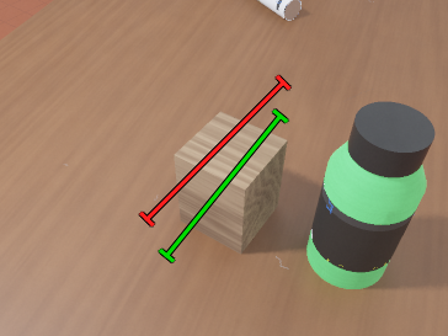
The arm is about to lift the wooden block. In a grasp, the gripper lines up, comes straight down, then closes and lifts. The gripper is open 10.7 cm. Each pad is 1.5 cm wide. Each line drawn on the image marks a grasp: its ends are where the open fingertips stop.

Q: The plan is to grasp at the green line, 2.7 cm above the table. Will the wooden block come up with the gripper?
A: Yes
